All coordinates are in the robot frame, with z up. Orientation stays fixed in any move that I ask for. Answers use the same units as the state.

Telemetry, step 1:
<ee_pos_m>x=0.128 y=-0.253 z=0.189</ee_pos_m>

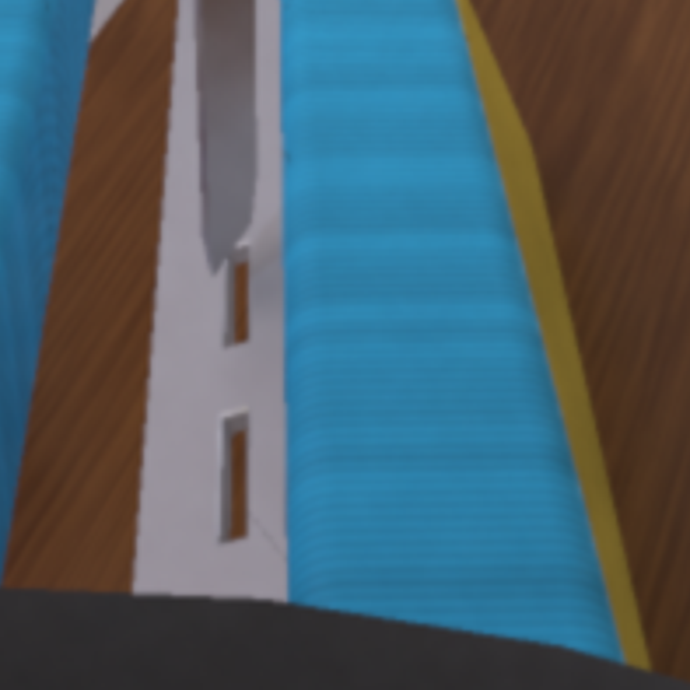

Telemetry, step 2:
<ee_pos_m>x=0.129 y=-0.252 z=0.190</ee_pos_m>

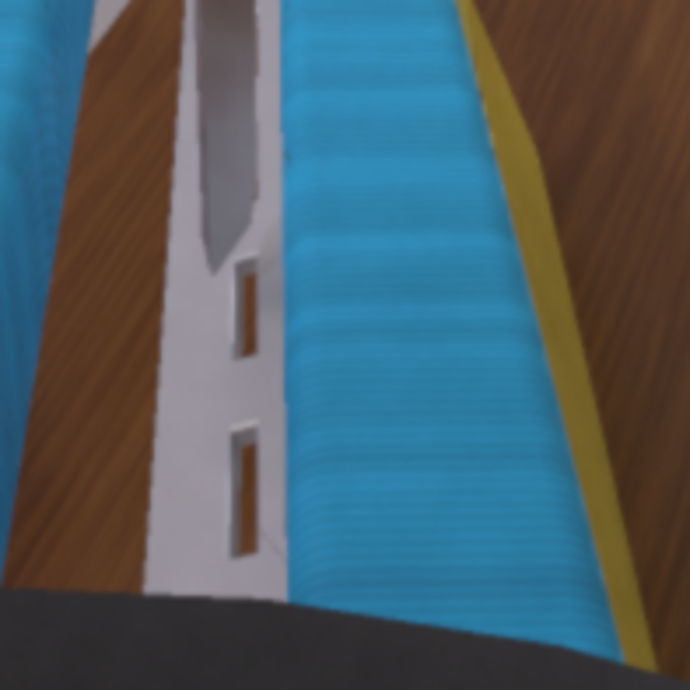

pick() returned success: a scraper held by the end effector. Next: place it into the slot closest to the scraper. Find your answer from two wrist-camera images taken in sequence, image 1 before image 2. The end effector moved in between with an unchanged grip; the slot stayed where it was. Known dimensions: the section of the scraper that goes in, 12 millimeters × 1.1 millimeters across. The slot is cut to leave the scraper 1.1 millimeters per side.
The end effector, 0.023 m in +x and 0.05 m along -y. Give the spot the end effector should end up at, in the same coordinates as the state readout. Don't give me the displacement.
x=0.152 y=-0.302 z=0.190

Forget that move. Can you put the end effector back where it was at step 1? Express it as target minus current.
x=-0.001 y=-0.001 z=-0.001
